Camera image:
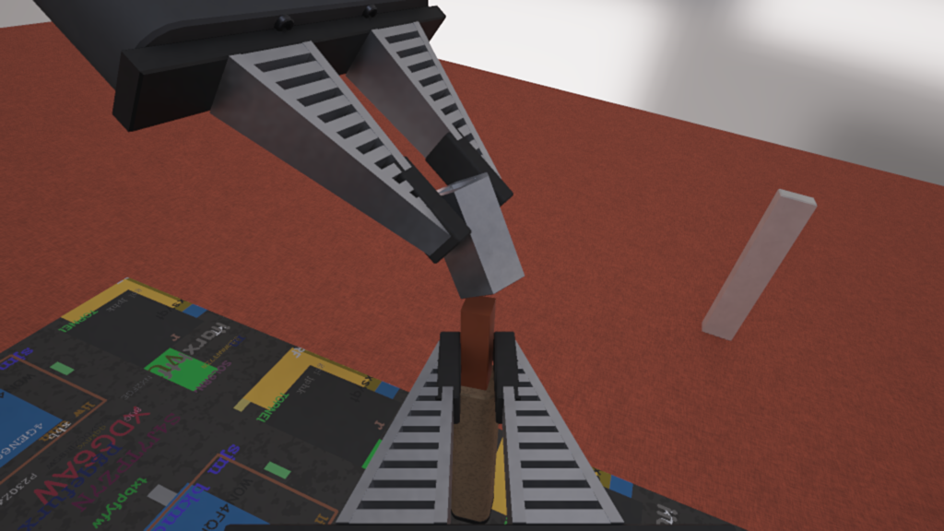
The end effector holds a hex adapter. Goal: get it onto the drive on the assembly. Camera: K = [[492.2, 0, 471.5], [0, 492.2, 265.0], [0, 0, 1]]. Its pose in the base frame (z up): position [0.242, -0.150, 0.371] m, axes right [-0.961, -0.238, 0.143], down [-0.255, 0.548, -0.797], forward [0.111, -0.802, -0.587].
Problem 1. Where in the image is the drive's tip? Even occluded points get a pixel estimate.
(478, 304)
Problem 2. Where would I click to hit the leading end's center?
(491, 282)
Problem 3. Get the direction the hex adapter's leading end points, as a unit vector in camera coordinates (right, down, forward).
[0.35, 0.90, 0.26]
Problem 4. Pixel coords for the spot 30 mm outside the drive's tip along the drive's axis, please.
(481, 220)
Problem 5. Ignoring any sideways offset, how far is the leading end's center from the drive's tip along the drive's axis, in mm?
9 mm
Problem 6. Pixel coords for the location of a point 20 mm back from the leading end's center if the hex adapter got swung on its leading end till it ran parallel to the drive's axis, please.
(494, 224)
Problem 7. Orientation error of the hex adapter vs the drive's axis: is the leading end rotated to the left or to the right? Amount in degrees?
22.2 deg right
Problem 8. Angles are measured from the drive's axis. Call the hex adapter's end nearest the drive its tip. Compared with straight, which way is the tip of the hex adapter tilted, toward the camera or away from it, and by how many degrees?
Toward the camera, 15.8°
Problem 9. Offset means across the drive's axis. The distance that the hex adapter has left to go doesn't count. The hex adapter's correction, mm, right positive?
-4 mm
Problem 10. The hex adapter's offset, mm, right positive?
4 mm
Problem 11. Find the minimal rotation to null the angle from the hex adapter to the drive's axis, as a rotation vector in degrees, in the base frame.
[-10, -25, 1]
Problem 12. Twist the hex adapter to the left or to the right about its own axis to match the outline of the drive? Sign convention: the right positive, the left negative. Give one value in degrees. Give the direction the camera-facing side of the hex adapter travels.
+12.7
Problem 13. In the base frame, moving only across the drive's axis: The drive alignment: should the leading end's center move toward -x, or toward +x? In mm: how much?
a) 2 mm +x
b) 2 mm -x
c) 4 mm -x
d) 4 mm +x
d
